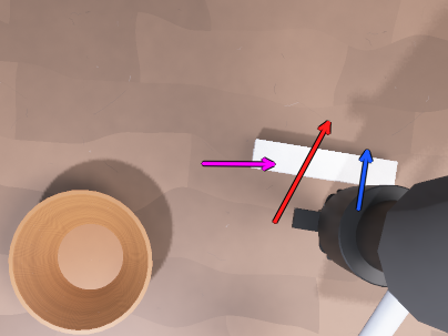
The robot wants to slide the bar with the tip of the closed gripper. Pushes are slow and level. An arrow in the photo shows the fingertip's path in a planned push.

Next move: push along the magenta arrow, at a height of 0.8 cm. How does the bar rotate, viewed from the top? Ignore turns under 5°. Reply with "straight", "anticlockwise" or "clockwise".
straight
